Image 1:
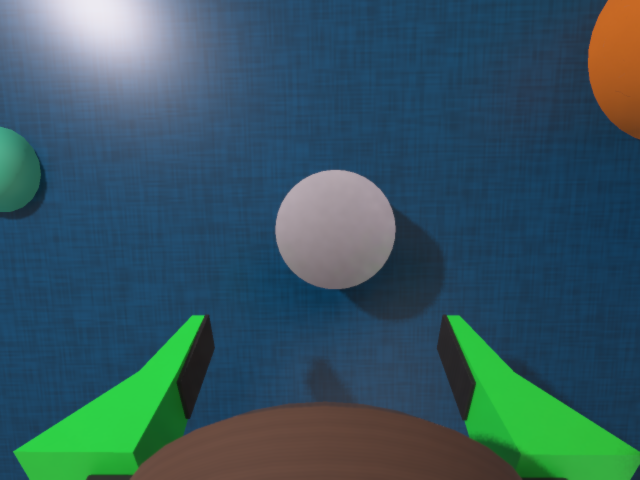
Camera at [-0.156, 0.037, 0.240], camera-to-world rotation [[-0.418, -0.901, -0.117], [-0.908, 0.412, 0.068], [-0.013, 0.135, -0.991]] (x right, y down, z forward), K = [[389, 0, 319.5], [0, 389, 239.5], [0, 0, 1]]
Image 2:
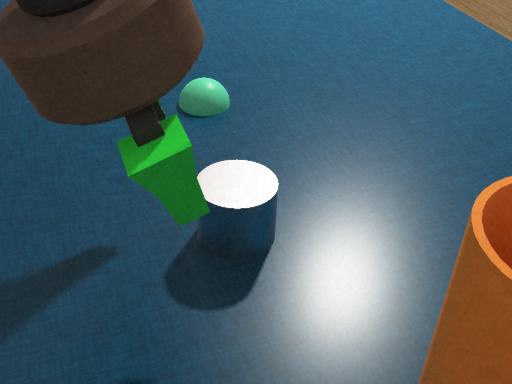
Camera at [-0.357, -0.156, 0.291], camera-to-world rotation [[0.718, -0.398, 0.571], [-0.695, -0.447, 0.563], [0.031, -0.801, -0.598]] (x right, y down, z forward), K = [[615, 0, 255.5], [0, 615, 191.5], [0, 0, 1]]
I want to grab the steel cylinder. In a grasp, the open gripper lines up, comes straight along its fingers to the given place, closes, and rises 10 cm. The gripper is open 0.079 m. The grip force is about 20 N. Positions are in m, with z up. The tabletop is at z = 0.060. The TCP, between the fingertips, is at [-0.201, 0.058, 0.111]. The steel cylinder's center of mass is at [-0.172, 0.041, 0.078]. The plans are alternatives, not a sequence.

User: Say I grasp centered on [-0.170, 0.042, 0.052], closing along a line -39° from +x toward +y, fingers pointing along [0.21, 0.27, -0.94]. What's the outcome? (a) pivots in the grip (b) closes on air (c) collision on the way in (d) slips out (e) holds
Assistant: c

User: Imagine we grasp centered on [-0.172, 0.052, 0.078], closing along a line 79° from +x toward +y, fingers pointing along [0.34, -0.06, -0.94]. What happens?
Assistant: It's held firmly, and lifts cleanly.

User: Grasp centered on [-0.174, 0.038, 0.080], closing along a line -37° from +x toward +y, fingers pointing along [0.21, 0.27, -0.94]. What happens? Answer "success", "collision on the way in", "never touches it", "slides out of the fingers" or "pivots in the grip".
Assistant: success

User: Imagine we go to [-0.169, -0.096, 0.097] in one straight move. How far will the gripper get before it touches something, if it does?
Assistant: About 0.114 m

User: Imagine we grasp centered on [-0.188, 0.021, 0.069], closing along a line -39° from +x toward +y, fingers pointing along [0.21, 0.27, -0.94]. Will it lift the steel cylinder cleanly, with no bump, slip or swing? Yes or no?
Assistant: No

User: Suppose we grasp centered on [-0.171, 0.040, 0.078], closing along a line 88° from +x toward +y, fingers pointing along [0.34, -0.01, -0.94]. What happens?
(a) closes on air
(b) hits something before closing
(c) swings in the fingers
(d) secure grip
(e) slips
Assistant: d
